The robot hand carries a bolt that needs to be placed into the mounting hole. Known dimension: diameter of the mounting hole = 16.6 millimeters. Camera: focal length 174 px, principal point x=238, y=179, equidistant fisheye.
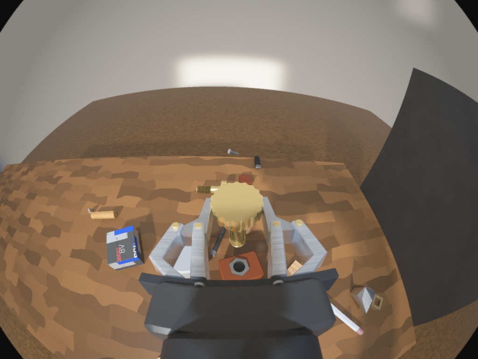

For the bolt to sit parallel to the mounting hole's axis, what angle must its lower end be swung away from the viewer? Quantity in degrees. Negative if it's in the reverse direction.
+1

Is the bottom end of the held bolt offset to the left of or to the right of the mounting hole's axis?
left

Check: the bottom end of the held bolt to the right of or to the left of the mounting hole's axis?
left

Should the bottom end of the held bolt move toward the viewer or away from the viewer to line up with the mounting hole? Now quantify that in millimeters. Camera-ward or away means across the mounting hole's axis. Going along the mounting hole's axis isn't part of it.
away, 1 mm
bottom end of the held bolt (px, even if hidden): x=237, y=240
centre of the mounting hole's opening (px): x=239, y=266
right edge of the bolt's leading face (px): x=245, y=241
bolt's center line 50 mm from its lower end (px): x=237, y=209
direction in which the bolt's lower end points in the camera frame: [0.01, 0.75, 0.67]
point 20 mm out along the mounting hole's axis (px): x=240, y=261
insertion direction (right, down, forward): [-0.06, 0.73, 0.68]
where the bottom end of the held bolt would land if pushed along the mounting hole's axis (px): x=234, y=266
